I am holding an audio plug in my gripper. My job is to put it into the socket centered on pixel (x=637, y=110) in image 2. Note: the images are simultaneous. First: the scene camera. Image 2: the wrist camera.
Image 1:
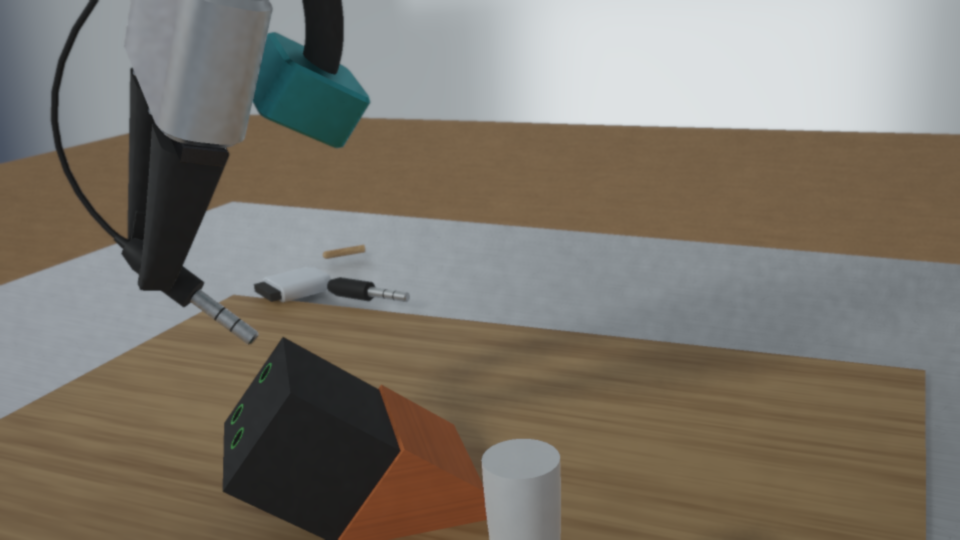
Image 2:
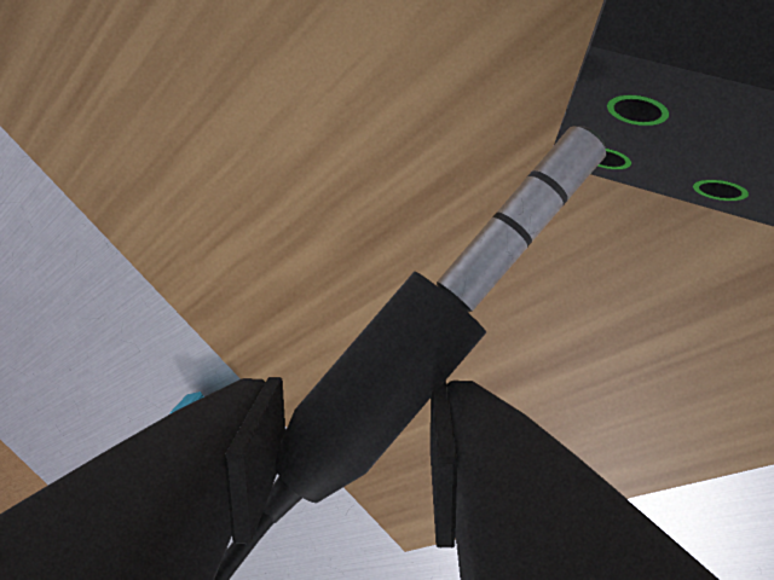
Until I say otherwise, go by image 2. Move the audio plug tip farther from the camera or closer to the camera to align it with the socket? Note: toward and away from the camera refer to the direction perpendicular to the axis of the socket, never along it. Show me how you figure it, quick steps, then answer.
Image 2: tip at (590, 137), socket at (637, 110)
Image 1: tip at (254, 339), socket at (265, 372)
Let g be the gap along the axis, d the offset away from image 2's camera, and s the offset to the right in image 2
s ≈ -4.9 mm
In image 2 it looks 4.6 mm out along the axis: 0.89 g + 0.45 d + 0.01 s = 4.6
In image 1 it looks -9.4 mm across the axis (down is positive): 0.97 d + 0.24 s = -9.4
Solving: g = 9.5 mm, d = -8.5 mm
So: Farther

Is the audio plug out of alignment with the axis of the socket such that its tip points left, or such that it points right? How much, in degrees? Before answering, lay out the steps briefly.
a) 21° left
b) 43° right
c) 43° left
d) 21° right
Tip at (590, 137)
50 mm back along its center line: (353, 413)
If it were straight, that would be at (472, 485)
The difference has a component of 132.5 px left
At about 7.48 px/mm, that's 132.5 / 7.48 = 17.7 mm
Its rear end leans asin(17.7 / 50) = 21° that way, so its tip points right
So: d
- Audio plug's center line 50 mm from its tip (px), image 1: (152, 264)
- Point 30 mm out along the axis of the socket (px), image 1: (197, 336)
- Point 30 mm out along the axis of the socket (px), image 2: (575, 296)
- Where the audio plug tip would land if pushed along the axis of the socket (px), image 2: (612, 74)
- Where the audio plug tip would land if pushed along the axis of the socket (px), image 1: (275, 351)
